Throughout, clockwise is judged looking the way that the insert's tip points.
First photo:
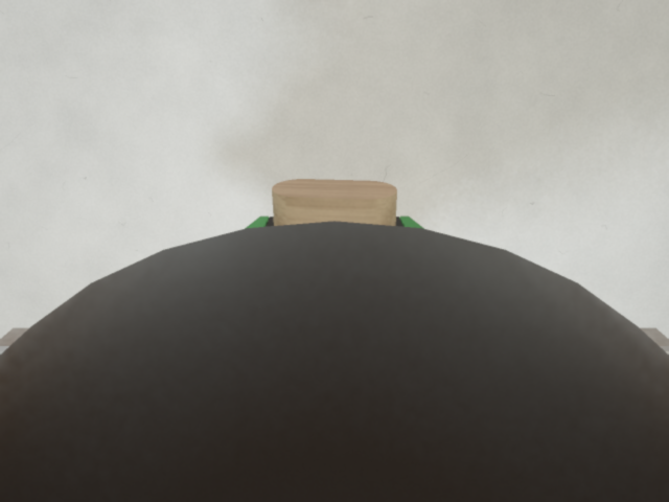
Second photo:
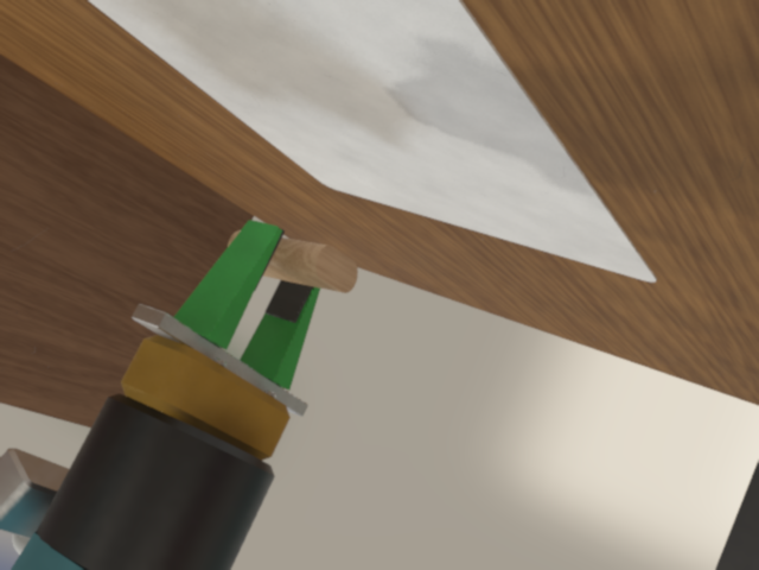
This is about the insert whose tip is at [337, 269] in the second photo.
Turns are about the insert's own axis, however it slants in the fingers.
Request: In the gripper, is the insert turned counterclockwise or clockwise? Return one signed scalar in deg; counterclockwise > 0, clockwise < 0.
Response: -6.5
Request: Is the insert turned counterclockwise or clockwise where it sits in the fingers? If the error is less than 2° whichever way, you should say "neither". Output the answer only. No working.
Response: clockwise
